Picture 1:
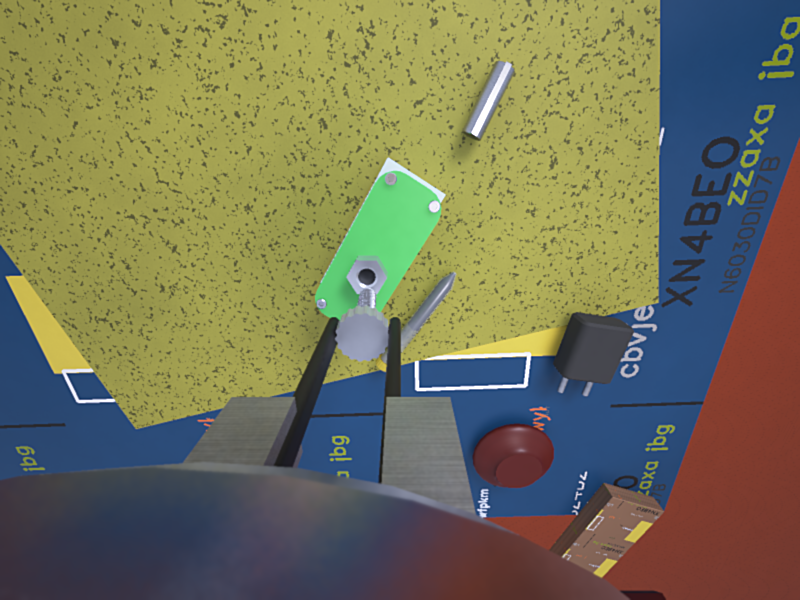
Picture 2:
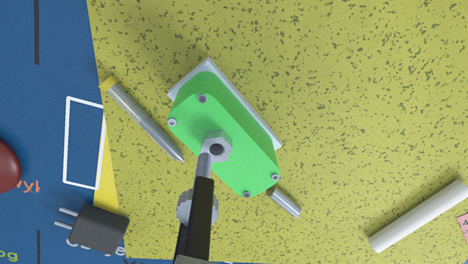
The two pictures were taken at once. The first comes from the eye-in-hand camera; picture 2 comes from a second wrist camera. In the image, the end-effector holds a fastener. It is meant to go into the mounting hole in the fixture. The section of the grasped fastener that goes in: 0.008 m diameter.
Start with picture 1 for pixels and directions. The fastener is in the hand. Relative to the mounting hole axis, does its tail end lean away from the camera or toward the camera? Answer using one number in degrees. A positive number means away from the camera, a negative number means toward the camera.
-1
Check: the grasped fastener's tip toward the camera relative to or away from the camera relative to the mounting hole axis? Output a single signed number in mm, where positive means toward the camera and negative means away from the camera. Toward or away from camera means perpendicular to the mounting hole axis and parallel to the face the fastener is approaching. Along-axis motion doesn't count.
-5.4
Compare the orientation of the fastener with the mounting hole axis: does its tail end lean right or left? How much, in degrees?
Right, 3°
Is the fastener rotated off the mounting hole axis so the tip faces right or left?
Left
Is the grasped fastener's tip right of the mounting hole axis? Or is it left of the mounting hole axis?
Right
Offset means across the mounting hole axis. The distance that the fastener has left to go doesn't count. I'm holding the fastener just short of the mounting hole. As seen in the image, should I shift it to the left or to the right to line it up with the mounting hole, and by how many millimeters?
To the left, 2.8 mm
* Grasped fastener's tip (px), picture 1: (367,295)
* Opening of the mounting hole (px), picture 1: (366,277)
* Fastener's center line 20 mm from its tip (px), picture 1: (365,312)
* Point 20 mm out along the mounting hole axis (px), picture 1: (362,291)
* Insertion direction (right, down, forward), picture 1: [0.00, -0.37, 0.93]
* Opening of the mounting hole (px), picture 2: (216,150)
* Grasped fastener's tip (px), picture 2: (205,157)
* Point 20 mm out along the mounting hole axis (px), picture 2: (214,170)
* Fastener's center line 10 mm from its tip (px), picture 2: (203,168)
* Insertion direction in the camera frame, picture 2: [-0.01, -0.49, 0.87]
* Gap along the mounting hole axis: 8.8 mm
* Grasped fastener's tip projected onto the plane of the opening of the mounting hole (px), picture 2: (206,149)
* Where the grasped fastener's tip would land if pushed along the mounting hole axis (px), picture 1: (369,289)
